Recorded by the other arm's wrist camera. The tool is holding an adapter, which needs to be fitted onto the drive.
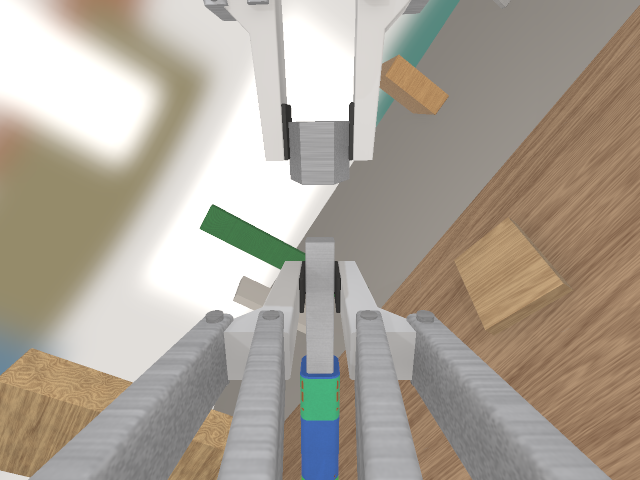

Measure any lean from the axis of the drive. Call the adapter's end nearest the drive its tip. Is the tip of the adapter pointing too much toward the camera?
No
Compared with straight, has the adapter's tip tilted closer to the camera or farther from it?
Farther from the camera.
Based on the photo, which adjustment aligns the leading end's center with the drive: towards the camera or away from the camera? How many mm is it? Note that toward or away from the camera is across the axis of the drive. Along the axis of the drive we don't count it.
Hard to tell from this view: probably between 4 mm towards and 6 mm away. A closer look or another angle would help.
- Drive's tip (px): (319, 239)
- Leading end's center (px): (319, 179)
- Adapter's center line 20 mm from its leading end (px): (318, 130)
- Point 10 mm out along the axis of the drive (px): (319, 217)
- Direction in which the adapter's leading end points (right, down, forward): [0.01, 0.92, 0.39]
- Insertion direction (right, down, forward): [0.00, 0.98, 0.20]
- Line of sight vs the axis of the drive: 78.7°
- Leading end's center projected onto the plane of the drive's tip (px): (319, 239)
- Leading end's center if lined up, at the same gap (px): (319, 179)
